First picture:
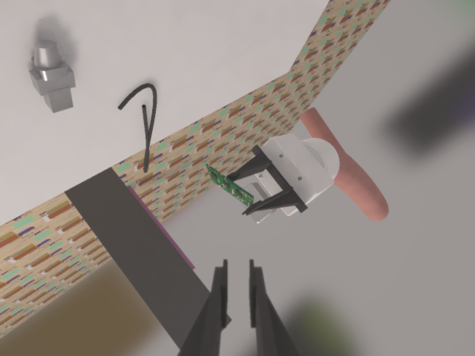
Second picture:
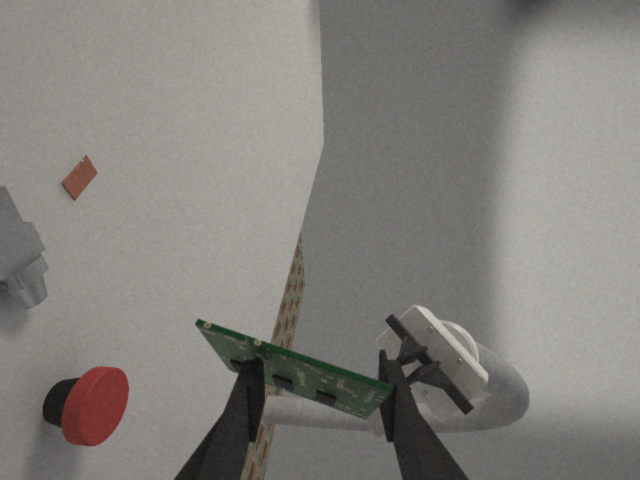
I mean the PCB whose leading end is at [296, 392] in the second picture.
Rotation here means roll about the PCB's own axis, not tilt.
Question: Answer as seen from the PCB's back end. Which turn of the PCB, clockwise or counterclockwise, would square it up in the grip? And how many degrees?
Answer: counterclockwise, 18°

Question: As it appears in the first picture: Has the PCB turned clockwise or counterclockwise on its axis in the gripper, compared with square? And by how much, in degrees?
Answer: counterclockwise, 18°

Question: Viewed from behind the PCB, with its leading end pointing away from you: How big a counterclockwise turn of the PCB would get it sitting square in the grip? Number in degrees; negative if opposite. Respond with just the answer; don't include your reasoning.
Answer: 18

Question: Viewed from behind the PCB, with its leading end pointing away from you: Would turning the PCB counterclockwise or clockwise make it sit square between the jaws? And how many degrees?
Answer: counterclockwise, 18°
